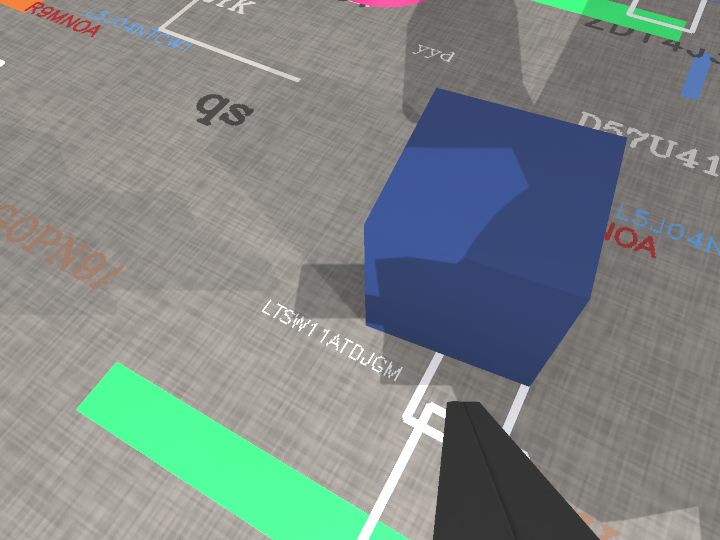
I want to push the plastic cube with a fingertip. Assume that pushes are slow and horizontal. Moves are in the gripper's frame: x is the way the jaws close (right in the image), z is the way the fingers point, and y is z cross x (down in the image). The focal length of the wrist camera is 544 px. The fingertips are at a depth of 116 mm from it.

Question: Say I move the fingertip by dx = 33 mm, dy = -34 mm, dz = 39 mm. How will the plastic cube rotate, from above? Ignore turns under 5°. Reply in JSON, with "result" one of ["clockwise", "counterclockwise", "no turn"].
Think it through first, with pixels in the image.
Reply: The push goes from (461, 414) to (567, 220).
In the image, it goes mostly up.
The center of mass is at (483, 240). Projected to the push's height, it's at (497, 195).
The push's line passes right of the center of mass.
Pushing up, right of the center of mass, turns it counterclockwise.
Answer: {"result": "counterclockwise"}

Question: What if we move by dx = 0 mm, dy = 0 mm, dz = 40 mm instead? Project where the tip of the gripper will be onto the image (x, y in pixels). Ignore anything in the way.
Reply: (438, 339)

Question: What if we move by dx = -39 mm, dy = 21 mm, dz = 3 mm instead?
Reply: (284, 488)

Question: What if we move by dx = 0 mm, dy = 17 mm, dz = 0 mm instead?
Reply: (458, 480)

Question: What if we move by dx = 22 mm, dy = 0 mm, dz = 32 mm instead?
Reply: (522, 352)
